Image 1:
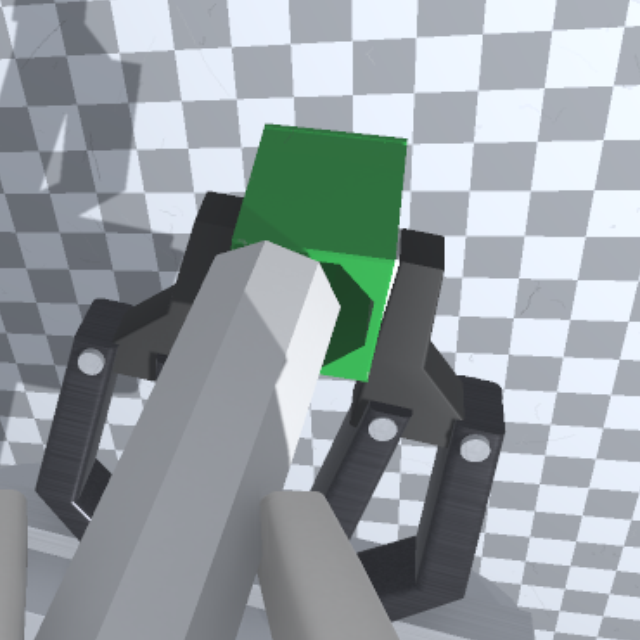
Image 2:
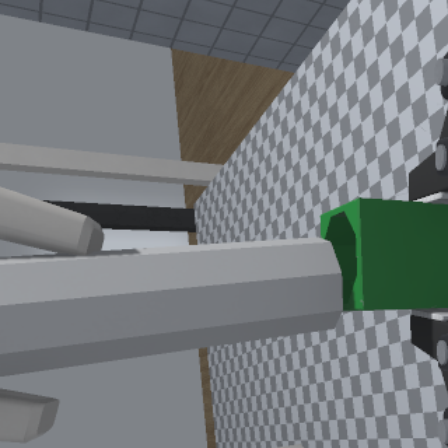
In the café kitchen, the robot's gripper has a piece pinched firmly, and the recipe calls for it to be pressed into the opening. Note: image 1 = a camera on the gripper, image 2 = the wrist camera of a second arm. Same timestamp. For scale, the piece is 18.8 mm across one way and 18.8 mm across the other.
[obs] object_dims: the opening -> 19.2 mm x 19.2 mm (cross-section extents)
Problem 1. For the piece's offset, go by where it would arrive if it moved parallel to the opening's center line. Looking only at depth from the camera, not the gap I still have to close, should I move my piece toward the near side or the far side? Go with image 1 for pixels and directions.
Toward the far side.
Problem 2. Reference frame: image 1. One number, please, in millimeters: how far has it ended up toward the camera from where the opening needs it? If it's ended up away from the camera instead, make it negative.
+2.9 mm
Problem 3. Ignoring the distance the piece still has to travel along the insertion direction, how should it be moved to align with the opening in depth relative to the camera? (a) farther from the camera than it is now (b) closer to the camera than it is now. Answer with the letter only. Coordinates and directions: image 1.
a
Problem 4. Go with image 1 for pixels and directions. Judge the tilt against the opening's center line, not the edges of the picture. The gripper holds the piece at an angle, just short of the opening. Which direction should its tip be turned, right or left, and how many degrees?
Left, 5.2 degrees
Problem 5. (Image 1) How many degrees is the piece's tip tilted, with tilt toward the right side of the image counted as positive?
5.2°
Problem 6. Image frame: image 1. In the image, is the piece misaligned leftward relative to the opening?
Yes
